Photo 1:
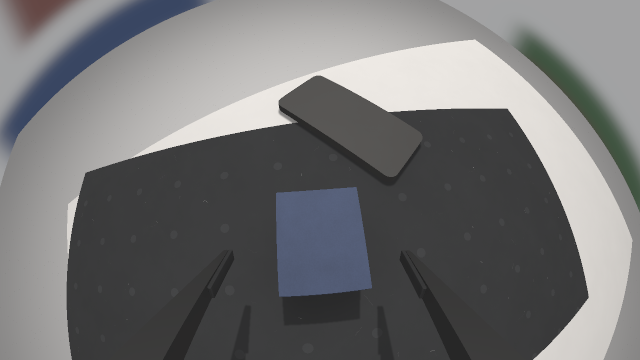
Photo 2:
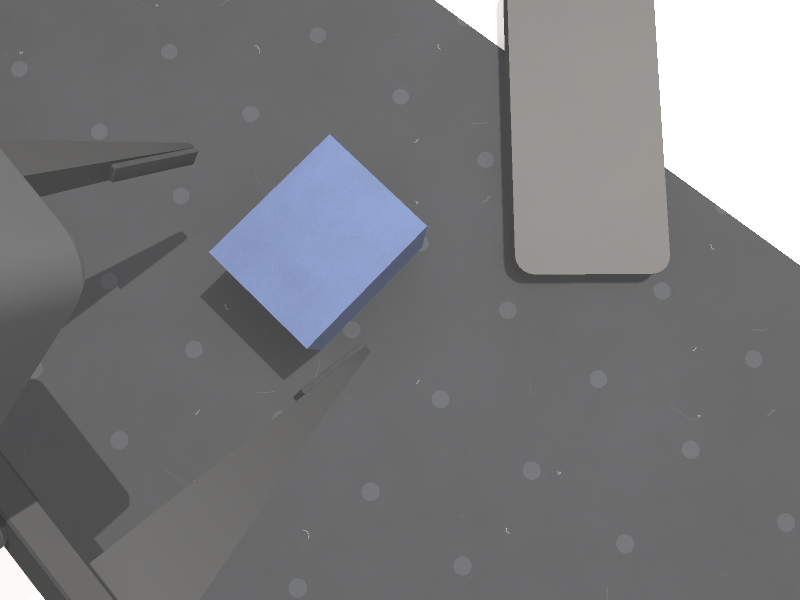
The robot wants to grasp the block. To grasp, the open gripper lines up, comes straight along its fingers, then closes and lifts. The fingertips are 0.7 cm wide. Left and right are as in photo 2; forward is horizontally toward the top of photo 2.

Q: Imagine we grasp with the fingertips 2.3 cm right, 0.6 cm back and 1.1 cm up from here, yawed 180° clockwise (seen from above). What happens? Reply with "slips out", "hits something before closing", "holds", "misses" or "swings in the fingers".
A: misses
